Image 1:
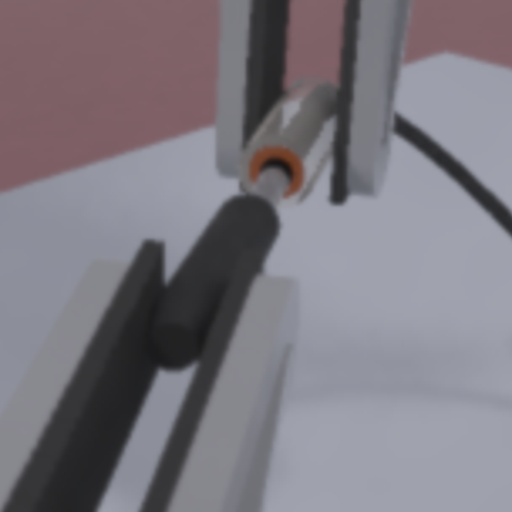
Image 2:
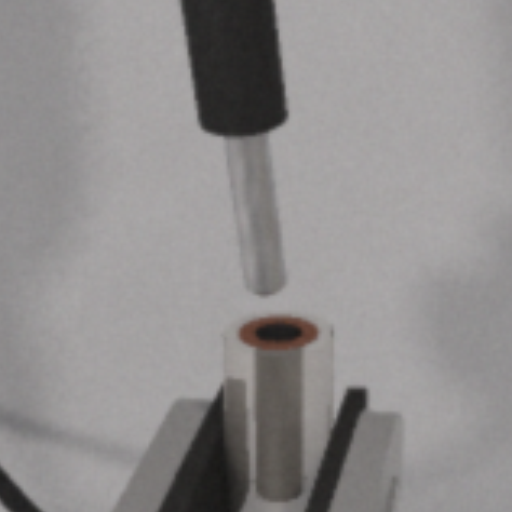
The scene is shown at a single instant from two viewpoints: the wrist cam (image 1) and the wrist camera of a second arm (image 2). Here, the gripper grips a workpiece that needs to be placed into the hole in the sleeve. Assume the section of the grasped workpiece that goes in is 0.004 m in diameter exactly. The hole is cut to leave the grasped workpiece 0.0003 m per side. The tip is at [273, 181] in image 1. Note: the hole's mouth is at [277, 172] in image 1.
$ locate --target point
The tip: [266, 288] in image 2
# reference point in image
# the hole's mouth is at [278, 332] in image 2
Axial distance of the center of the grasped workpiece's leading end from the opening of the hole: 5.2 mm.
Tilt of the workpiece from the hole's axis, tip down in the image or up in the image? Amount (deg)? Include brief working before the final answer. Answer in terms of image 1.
Tip at [273, 181]
50 mm back along its center line: [186, 324]
If it were straight, that would be at [147, 384]
The difference has a component of 58.1 px up in the image
At about 8.79 px/mm, that's 58.1 / 8.79 = 6.6 mm
Its back end leans asin(6.6 / 50) = 8° that way, so its tip points down in the image
So: 8 degrees down

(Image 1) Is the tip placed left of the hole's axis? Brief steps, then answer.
Tip at [273, 181], hole at [277, 172]
Gap along the axis ≈ 5.2 mm
Pushed straight in, it lands at [283, 166]
Its miss has a component of 7.2 px right
Scale that way ≈ 7.31 px/mm
Offset = 7.2 / 7.31 = 1.0 mm
So: no

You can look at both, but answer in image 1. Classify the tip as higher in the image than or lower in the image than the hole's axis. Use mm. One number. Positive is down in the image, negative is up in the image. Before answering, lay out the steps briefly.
Tip at [273, 181], hole at [277, 172]
Gap along the axis ≈ 5.2 mm
Pushed straight in, it lands at [283, 166]
Its miss has a component of 6.4 px up in the image
Scale that way ≈ 6.82 px/mm
Offset = 6.4 / 6.82 = 0.9 mm
So: -0.9
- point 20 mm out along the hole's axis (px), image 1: [235, 238]
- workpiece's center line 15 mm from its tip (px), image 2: [247, 148]
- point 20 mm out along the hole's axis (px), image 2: [277, 139]
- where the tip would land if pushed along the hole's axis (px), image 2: [267, 336]
